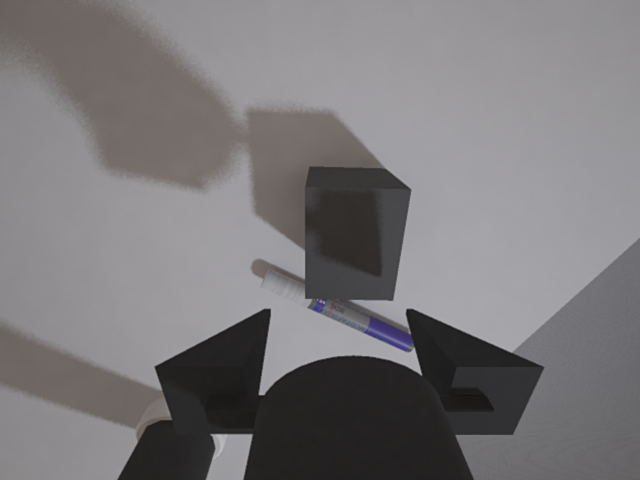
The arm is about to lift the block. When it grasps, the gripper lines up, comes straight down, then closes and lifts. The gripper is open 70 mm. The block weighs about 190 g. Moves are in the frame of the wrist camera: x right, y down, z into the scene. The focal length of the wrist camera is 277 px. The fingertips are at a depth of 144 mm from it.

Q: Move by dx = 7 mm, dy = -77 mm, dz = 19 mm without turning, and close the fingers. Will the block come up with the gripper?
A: Yes
